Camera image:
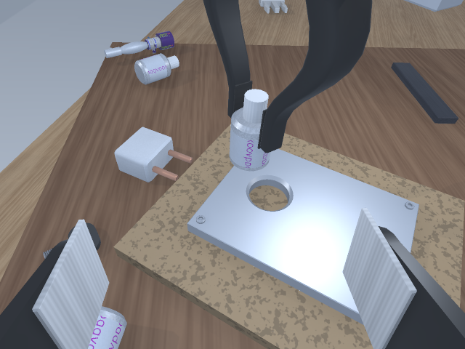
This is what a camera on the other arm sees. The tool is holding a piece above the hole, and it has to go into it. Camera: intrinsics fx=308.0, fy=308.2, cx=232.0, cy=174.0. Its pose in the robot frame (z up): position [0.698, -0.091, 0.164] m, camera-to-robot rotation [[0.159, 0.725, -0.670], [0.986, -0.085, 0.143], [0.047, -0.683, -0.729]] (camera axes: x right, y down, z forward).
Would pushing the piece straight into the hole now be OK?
Not yet. Shift the piece 15.1 mm right and 1.2 mm toward the camera. Then slide it straight in.
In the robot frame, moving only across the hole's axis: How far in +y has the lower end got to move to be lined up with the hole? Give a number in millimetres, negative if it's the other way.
13.8
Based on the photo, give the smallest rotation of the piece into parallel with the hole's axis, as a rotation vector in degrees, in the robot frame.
[0, 0, 0]
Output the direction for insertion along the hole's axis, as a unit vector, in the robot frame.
[0.00, 0.00, -1.00]
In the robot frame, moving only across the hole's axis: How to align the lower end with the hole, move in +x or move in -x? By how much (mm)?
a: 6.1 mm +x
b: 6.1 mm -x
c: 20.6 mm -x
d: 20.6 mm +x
a
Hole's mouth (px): (269, 192)
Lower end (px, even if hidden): (249, 159)
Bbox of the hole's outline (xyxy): [249, 177, 290, 208]
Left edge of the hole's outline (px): (249, 188)
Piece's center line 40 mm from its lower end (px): (256, 98)
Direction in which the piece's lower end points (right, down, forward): [-0.04, 0.68, 0.73]
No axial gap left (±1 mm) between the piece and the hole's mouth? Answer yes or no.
No
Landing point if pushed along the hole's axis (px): (245, 186)
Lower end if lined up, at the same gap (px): (275, 164)
